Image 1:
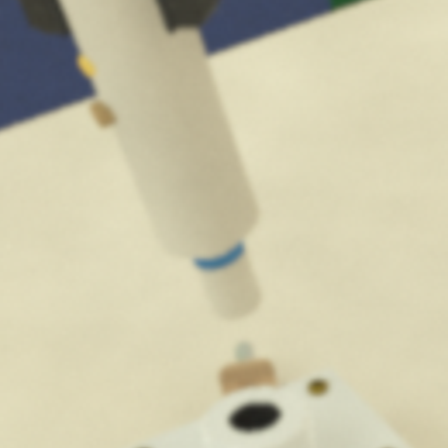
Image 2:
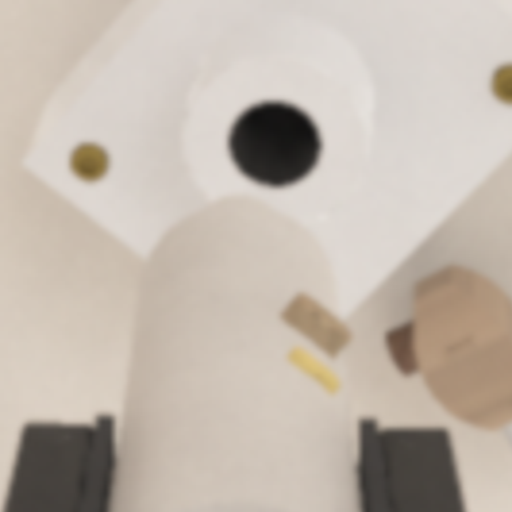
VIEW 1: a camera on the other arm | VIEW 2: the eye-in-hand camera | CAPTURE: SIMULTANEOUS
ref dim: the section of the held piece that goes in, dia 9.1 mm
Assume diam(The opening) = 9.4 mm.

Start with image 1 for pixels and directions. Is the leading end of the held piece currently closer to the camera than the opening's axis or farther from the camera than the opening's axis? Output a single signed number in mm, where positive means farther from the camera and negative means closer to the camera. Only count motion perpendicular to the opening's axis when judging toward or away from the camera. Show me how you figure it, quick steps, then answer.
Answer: Image 1: tip at (237, 304), opening at (255, 416)
Image 2: tip at (238, 238), opening at (274, 144)
Let g be the gap along the axis, d the offset away from image 1's camera, and s the offset to the right in image 1
s ≈ 0.8 mm
In image 1 it looks 19.6 mm out along the axis: 0.82 g + 0.57 d = 19.6
In image 2 it looks -1.7 mm across the axis (right is positive): 0.66 d - 0.75 s = -1.7
Solving: g = 25.1 mm, d = -1.7 mm
Answer: -1.7
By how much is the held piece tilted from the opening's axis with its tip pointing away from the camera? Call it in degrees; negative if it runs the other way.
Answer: 4
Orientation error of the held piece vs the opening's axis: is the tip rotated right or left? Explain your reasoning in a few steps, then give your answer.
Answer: Tip at (237, 304)
50 mm back along its center line: (141, 45)
If it were straight, that would be at (183, 25)
The difference has a component of 45.0 px left
At about 6.6 px/mm, that's 45.0 / 6.6 = 6.8 mm
Its rear end leans asin(6.8 / 50) = 8° that way, so its tip points right
Answer: right
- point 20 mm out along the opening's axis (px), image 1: (236, 324)
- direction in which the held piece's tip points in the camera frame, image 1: [0.25, 0.71, 0.66]
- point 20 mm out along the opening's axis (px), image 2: (259, 226)
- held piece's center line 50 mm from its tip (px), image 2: (236, 451)
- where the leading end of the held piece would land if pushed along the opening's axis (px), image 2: (259, 134)
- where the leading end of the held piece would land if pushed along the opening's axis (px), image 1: (260, 421)
